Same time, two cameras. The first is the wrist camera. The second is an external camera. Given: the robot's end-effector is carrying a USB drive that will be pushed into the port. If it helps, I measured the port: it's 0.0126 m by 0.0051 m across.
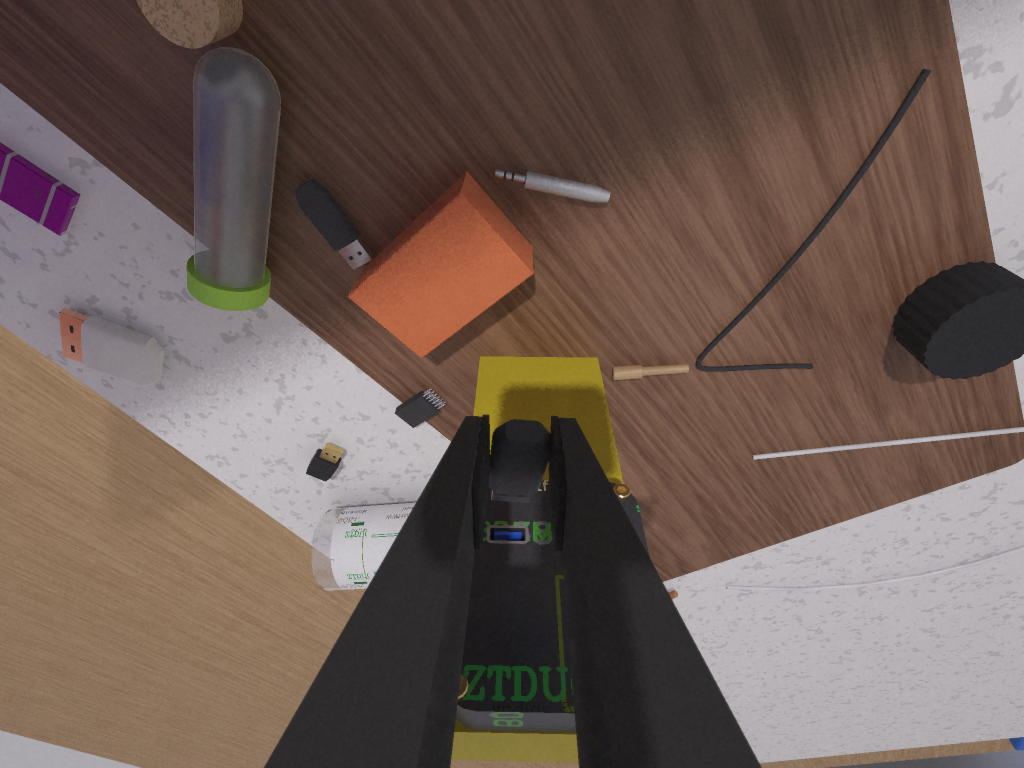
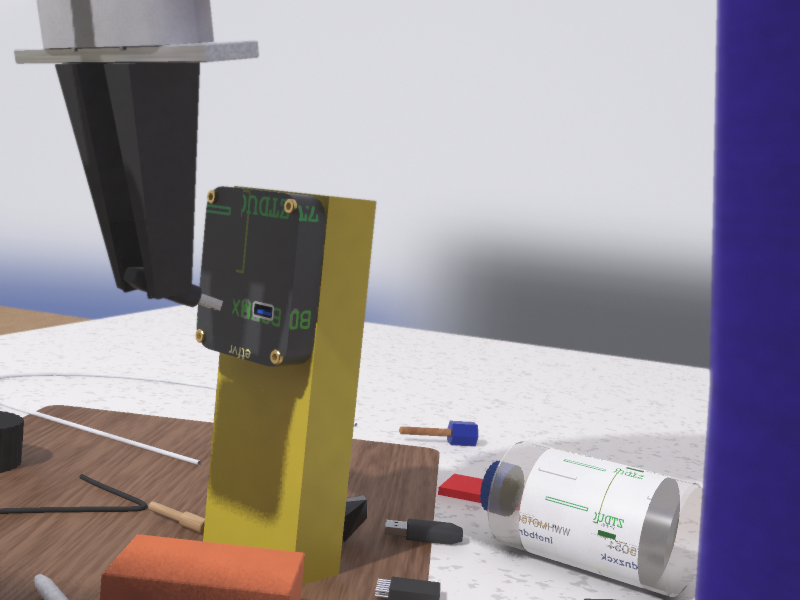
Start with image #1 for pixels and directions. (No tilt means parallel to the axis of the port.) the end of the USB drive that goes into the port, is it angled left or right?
left
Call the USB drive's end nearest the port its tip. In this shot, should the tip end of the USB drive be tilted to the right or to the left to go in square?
It should be tilted to the right.
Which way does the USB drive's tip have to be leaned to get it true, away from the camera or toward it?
Toward
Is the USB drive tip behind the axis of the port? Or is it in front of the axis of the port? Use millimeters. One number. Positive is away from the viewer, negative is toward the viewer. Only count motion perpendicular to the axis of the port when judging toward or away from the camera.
-3
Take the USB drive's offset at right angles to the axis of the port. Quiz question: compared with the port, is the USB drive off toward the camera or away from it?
Toward it
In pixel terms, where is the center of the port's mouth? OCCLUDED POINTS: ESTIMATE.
(507, 534)
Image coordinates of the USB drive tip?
(510, 494)
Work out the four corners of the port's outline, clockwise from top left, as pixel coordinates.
(490, 527), (525, 528), (525, 541), (489, 540)
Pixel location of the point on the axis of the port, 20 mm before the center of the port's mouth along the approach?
(507, 499)
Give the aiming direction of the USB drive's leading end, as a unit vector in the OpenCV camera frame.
[-0.08, 0.56, 0.83]
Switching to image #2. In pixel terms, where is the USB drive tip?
(214, 303)
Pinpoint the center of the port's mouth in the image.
(263, 310)
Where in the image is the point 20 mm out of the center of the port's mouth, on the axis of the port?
(227, 311)
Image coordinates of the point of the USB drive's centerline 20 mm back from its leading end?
(176, 290)
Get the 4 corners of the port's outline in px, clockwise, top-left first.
(254, 303), (272, 307), (271, 318), (253, 314)
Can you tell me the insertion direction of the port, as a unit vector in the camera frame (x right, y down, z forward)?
[0.67, 0.00, 0.74]
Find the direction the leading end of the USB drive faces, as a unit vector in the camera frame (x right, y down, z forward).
[0.67, 0.29, 0.68]
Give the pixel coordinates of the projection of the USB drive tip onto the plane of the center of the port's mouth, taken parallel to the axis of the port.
(262, 303)
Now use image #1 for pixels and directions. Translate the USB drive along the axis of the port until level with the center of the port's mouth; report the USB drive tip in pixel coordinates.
(510, 542)
